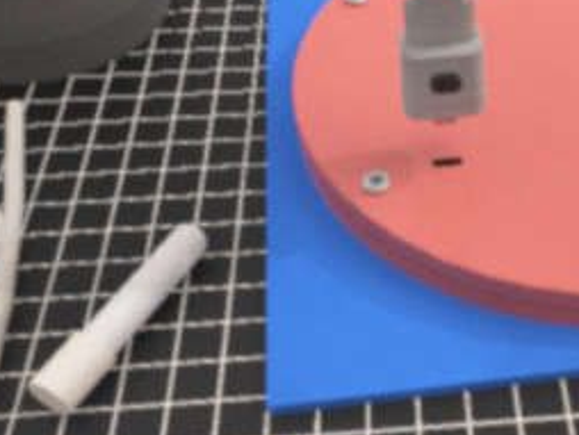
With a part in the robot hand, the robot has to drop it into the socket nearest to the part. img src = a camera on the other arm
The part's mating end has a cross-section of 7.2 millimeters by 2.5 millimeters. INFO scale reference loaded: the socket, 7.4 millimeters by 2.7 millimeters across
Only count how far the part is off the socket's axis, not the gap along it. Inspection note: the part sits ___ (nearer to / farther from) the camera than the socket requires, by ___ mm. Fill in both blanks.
Farther from, 3.5 mm

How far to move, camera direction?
3.5 mm toward the camera.

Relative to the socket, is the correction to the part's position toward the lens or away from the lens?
Toward the lens
